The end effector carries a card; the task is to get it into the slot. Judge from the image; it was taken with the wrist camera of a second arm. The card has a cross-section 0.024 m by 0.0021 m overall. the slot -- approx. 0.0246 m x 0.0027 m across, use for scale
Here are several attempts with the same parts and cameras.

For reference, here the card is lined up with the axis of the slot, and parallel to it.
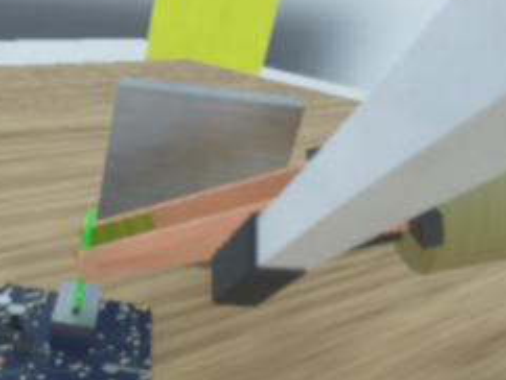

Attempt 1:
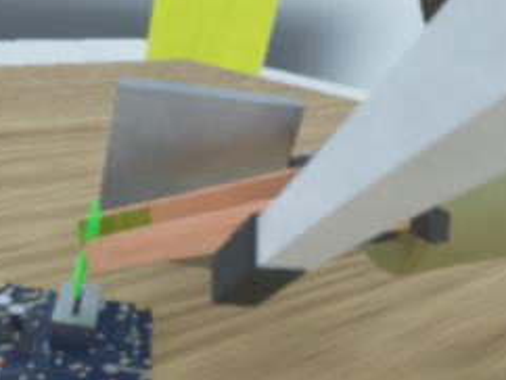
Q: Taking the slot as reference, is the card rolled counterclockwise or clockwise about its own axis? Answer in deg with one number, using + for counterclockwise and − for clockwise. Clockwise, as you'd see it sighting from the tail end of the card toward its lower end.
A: 4
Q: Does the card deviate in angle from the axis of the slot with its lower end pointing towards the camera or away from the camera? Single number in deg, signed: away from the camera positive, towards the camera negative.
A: -5
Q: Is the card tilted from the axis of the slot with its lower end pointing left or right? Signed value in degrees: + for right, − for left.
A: -6
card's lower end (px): x=76, y=285
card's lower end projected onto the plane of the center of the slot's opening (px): x=73, y=300

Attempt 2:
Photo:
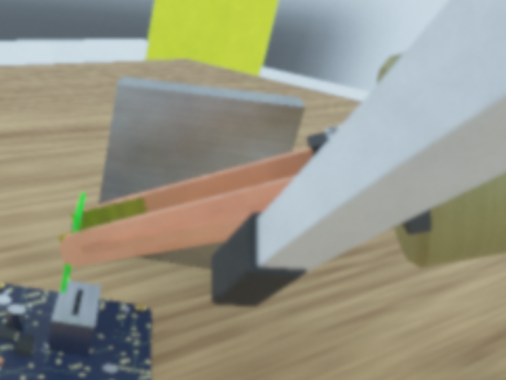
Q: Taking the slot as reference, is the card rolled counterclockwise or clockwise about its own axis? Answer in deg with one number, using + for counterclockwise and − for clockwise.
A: 0
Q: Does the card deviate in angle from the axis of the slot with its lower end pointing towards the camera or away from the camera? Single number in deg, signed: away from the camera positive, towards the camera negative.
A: 3
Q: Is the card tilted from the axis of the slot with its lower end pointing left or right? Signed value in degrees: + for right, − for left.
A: -2
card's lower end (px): x=66, y=279
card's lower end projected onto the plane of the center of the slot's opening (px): x=63, y=301

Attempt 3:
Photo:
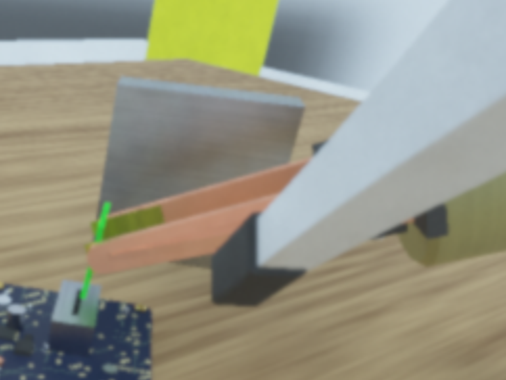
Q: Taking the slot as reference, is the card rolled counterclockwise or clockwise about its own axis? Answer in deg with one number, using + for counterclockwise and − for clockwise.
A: -2
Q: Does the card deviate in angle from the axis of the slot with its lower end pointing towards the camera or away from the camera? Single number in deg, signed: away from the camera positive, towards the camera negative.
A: 5
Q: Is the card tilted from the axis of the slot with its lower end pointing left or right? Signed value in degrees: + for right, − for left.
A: -5
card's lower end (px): x=86, y=284
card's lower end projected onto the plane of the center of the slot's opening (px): x=85, y=292

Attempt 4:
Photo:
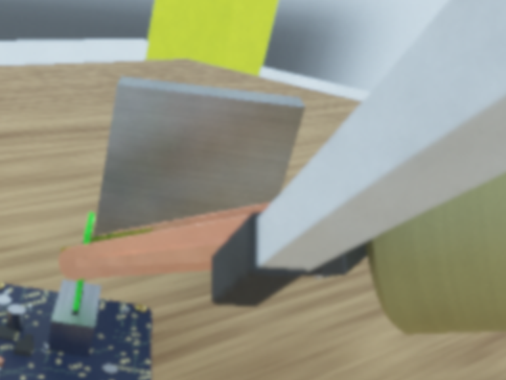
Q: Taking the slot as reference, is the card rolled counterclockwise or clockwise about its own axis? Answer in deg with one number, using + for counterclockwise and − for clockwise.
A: 0
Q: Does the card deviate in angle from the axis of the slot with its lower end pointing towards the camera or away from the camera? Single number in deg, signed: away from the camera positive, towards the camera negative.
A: 0
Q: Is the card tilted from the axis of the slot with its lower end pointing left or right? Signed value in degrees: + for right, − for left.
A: 0
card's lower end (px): x=78, y=297
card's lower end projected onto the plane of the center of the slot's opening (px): x=77, y=302

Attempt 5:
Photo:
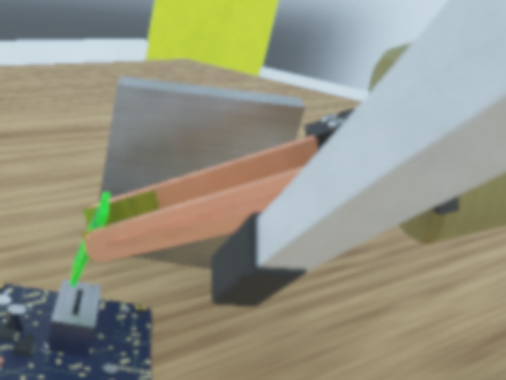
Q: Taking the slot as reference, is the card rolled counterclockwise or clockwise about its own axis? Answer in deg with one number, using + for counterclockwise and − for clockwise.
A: 2
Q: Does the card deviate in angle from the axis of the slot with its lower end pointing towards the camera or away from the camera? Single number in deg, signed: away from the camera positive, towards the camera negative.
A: 2
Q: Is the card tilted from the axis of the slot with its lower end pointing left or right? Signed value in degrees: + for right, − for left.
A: -15
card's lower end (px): x=74, y=273
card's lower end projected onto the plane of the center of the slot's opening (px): x=70, y=297

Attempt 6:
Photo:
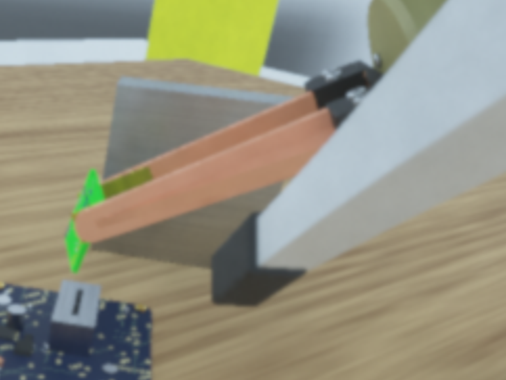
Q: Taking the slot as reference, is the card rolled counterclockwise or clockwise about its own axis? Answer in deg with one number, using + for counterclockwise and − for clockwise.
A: 17
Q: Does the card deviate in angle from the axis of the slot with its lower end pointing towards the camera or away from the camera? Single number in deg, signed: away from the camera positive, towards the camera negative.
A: 11
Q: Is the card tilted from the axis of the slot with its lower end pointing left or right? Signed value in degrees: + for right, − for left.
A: -12
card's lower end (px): x=70, y=254
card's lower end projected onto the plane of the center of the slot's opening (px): x=64, y=296

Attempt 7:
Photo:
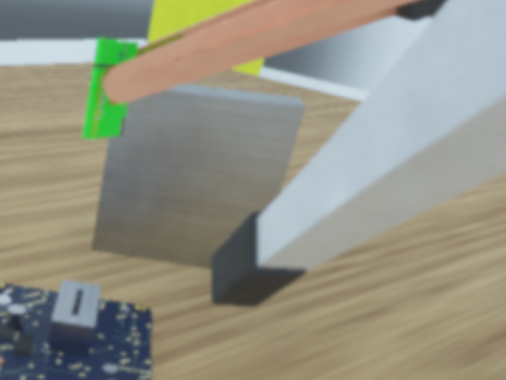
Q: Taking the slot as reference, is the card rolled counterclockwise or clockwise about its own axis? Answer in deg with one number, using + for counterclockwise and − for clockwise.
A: -29
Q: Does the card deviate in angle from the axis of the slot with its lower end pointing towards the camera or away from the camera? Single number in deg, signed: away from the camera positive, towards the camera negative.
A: -6
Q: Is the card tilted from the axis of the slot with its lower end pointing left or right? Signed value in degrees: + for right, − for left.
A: -1
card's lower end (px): x=102, y=137
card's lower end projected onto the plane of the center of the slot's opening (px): x=77, y=304
